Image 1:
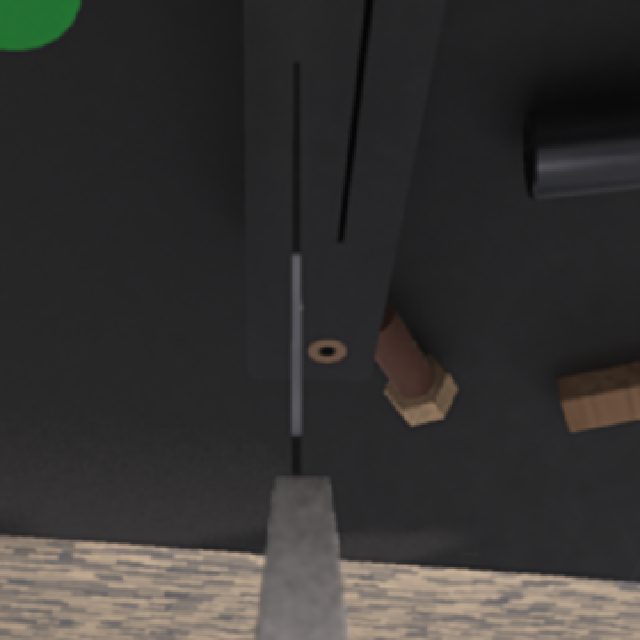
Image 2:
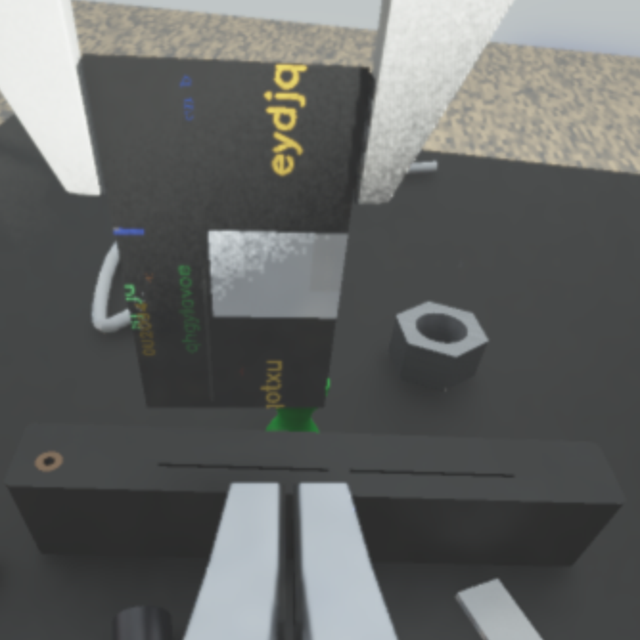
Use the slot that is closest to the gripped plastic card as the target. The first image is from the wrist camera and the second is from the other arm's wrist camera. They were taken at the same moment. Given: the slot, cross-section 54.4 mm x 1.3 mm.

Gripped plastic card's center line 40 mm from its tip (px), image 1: [297, 446]
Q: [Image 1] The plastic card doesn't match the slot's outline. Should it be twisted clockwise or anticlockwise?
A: clockwise
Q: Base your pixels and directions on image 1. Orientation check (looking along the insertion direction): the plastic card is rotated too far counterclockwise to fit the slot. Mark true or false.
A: True
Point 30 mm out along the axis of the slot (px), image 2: [243, 395]
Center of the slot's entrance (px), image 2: [243, 467]
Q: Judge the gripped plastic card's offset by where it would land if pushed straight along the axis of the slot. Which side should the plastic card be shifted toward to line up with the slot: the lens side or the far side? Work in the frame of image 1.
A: the lens side
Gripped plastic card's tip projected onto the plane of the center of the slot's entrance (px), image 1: [297, 135]
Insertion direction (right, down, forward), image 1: [0.00, -0.86, 0.51]
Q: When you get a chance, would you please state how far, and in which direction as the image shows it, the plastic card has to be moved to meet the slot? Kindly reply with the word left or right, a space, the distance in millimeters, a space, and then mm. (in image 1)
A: right 9 mm
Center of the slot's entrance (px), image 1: [354, 124]
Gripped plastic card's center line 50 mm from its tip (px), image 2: [232, 247]
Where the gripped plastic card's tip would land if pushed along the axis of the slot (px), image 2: [237, 447]
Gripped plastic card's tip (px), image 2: [236, 407]
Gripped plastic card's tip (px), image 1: [297, 215]
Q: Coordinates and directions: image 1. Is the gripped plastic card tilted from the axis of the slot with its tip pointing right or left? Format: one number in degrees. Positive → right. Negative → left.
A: 0
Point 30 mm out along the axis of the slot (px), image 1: [361, 269]
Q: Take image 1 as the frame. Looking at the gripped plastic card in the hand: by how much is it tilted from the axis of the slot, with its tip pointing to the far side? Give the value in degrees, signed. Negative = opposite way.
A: 0
